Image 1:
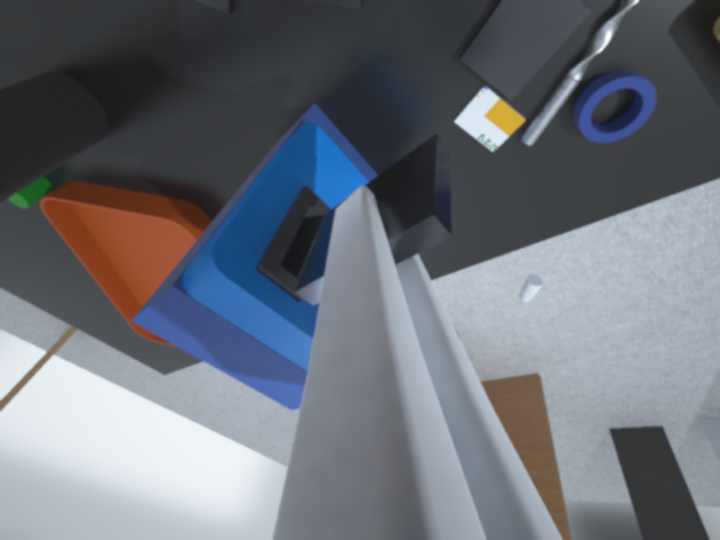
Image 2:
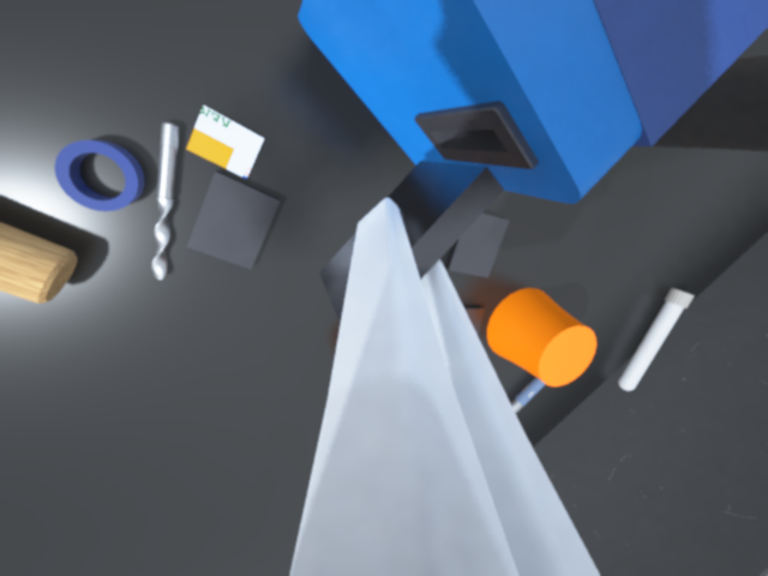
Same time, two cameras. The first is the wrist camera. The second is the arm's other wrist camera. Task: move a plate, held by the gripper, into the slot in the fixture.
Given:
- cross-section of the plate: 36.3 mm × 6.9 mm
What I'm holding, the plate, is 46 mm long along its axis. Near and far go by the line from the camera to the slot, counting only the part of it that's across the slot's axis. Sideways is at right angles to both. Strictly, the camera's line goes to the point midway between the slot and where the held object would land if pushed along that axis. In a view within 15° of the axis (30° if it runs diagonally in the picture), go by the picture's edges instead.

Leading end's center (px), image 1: (319, 255)
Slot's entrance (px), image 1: (305, 236)
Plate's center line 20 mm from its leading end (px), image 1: (365, 226)
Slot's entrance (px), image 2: (463, 140)
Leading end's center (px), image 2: (455, 172)
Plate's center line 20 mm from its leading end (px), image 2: (403, 230)
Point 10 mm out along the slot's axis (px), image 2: (440, 165)
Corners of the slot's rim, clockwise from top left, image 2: (429, 131), (493, 129), (508, 152), (442, 148)
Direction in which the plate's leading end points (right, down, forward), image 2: [0.67, -0.73, -0.07]
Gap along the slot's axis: 1.3 cm
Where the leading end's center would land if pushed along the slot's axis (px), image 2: (490, 135)
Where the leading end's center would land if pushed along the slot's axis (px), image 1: (295, 269)
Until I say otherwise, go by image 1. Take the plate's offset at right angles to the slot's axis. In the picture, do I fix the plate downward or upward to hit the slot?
Fix it upward in the picture.
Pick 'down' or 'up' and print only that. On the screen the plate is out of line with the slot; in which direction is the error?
down
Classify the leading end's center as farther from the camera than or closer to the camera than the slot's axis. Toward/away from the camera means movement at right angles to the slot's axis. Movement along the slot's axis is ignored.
Closer
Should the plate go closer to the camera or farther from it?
Farther
